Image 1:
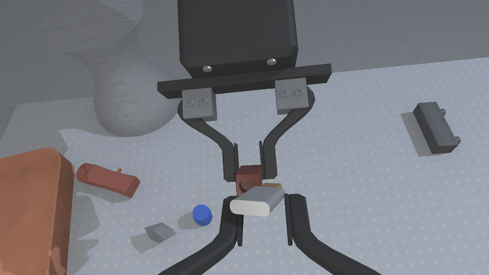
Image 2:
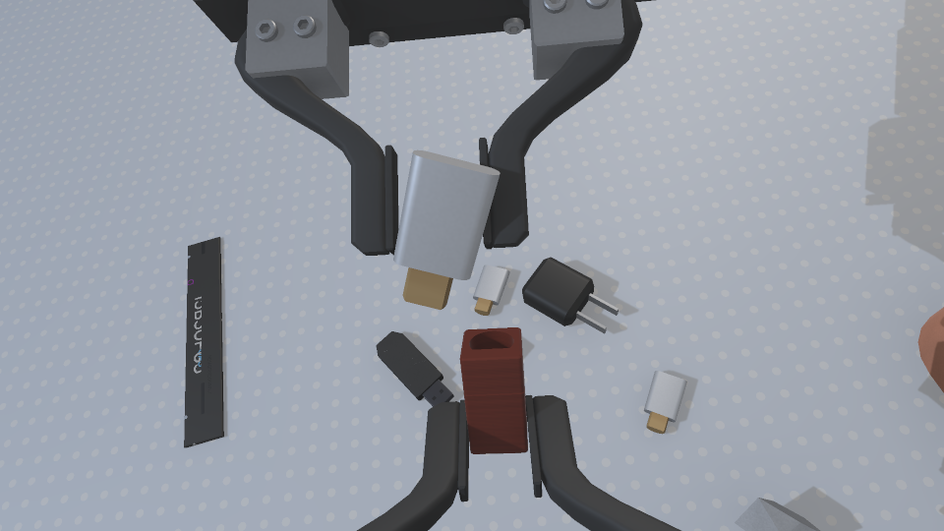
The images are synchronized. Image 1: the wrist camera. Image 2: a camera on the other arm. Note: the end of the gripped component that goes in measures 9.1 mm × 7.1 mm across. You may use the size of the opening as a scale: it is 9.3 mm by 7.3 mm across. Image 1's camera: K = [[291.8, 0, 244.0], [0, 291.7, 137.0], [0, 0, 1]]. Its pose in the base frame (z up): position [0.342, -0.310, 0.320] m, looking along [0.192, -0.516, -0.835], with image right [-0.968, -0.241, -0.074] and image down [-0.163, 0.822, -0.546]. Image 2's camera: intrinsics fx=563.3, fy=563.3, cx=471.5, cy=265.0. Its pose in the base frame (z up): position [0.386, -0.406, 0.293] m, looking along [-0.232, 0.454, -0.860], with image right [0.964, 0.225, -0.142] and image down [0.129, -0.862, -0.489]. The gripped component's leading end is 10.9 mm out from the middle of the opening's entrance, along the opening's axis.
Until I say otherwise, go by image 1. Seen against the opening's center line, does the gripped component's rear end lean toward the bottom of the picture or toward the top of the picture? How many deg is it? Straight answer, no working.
Down, 1.1°
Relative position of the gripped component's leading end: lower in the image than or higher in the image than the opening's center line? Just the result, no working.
Higher
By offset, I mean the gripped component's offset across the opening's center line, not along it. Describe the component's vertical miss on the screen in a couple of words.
Too far up
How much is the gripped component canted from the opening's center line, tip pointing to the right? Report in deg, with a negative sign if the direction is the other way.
18.7
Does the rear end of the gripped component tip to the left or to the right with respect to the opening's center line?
Left
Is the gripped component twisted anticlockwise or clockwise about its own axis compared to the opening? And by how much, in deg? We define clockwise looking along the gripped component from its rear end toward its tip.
0.0°
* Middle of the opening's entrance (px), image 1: [248, 185]
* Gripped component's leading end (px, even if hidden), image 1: [273, 188]
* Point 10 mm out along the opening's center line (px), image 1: [246, 190]
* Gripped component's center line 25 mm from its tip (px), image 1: [252, 204]
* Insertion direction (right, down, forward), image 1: [0.09, -0.08, 0.99]
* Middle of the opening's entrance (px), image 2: [491, 342]
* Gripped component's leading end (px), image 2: [424, 300]
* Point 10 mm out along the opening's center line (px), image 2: [487, 298]
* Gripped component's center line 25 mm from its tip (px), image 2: [452, 181]
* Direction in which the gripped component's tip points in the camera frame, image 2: [-0.23, 0.89, 0.39]
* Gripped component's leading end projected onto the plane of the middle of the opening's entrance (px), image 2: [431, 347]
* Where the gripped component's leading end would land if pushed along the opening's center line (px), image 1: [273, 182]
